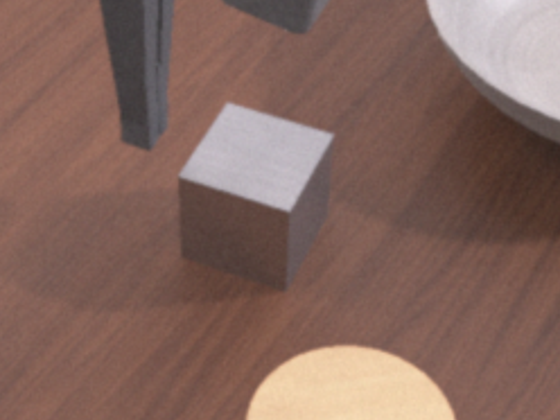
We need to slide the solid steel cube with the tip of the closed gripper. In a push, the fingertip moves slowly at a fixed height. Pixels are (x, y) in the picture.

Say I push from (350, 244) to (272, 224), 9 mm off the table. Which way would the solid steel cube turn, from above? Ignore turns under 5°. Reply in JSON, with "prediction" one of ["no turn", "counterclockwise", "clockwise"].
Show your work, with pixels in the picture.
In the picture, it goes mostly left.
The center of mass is at (256, 196). Projected to the push's height, it's at (255, 220).
The push's line passes through the center of mass.
Pushing left, through the center of mass, slides it with almost no turn.
Answer: {"prediction": "no turn"}
